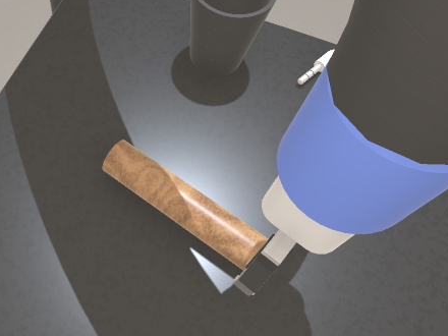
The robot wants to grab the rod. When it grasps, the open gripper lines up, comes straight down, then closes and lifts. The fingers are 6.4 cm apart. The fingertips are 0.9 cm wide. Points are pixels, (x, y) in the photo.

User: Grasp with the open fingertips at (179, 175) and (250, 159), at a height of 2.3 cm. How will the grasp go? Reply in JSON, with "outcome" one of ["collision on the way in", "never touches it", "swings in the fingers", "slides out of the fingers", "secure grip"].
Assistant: {"outcome": "collision on the way in"}
